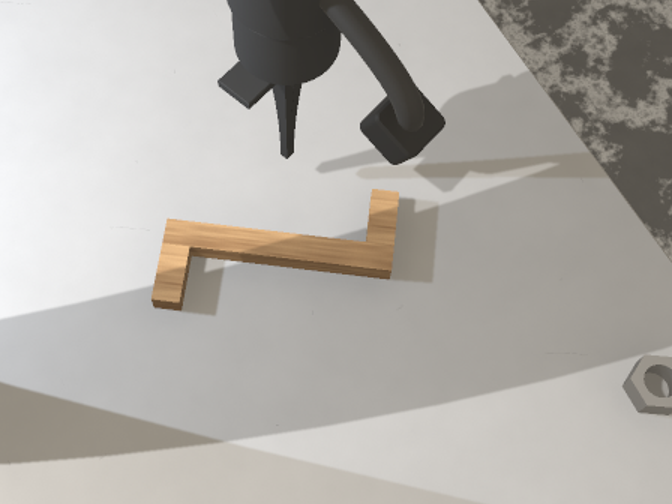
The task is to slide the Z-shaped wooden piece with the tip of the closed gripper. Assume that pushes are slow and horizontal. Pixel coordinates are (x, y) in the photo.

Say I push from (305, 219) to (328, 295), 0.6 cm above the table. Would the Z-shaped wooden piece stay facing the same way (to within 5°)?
No.
